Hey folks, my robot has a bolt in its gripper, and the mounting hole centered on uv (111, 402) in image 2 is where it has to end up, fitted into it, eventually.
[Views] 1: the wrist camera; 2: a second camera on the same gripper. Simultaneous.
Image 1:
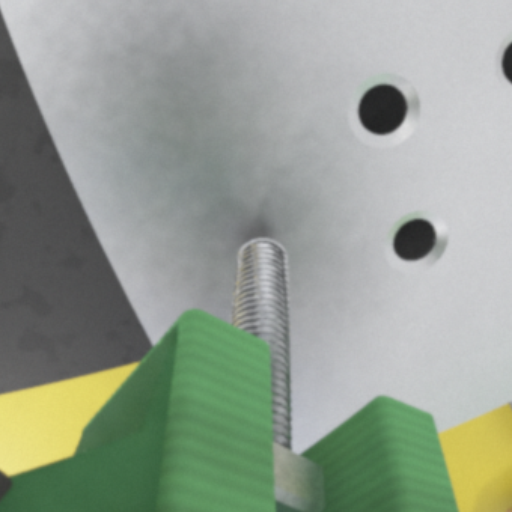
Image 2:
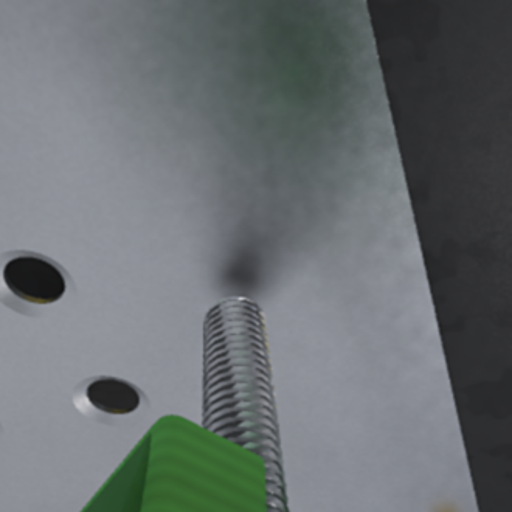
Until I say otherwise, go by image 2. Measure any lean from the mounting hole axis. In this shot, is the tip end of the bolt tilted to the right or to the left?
It's tilted to the left.
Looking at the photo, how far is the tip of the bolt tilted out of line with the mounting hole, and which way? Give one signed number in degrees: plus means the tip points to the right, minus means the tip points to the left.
-6°
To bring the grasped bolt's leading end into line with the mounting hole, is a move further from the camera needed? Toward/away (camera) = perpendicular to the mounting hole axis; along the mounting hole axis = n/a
yes
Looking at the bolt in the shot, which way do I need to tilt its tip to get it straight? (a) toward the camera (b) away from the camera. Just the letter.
a
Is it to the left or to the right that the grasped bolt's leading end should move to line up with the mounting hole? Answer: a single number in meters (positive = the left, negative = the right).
+0.0138
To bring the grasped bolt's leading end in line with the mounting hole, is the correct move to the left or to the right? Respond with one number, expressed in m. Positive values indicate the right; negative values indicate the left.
-0.0138
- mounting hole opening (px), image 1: (385, 111)
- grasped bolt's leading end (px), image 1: (262, 257)
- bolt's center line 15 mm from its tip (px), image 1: (260, 321)
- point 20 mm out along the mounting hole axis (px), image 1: (436, 146)
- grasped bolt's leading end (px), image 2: (234, 320)
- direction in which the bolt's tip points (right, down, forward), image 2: [-0.05, -0.51, 0.86]
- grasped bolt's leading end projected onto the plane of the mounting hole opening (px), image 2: (237, 301)
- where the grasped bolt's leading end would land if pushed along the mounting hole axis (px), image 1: (260, 247)
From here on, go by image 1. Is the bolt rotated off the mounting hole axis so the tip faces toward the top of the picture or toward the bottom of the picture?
up
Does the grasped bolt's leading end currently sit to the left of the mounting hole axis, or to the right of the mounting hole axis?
left
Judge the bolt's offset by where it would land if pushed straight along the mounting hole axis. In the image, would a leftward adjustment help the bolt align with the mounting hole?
No
